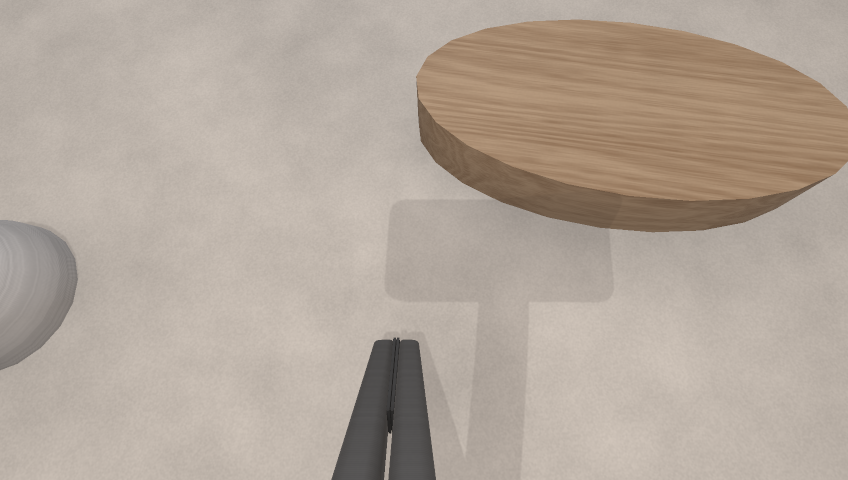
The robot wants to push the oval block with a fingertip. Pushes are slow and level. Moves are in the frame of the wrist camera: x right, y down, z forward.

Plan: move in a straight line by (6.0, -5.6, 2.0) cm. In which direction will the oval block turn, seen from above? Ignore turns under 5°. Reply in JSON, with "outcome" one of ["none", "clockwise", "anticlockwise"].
{"outcome": "none"}

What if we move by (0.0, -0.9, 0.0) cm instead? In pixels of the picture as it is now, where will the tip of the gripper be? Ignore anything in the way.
(397, 314)

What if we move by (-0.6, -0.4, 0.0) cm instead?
(377, 335)

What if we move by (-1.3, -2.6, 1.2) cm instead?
(355, 255)
